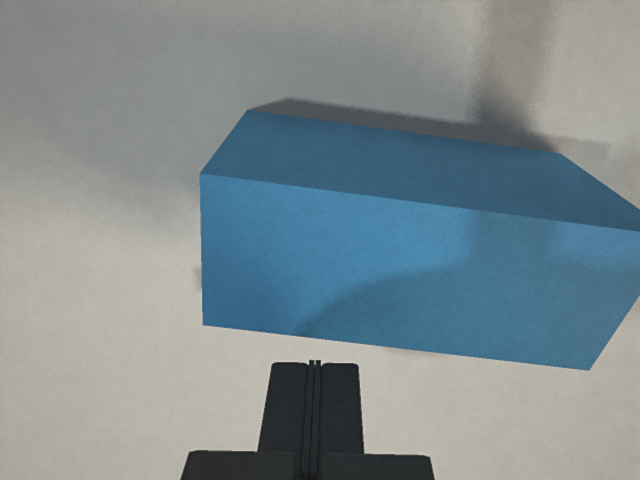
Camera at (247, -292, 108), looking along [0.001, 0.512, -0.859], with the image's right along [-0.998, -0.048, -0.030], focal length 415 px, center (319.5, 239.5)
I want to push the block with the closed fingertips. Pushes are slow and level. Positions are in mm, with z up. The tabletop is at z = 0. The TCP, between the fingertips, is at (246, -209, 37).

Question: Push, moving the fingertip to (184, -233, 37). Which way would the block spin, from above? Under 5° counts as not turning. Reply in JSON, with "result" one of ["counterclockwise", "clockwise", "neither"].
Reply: {"result": "counterclockwise"}

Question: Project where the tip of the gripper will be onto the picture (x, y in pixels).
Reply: (603, 321)

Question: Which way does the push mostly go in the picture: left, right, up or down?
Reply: right

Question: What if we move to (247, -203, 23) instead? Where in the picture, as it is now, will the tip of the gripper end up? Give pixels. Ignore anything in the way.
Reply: (314, 356)

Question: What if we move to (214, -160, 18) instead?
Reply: (405, 439)
